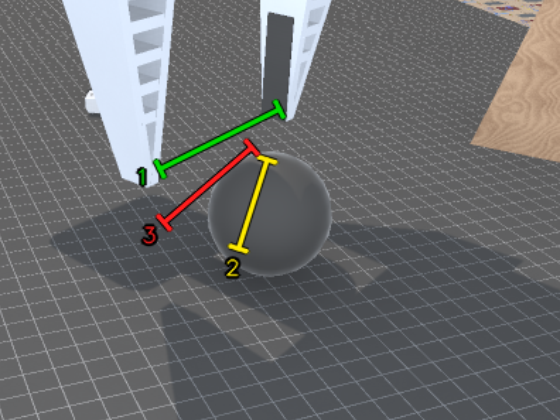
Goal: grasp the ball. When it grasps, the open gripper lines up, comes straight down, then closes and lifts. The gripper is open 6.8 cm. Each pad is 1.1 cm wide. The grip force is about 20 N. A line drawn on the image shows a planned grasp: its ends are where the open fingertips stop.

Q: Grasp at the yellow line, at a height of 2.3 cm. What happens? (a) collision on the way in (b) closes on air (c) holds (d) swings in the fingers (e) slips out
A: c
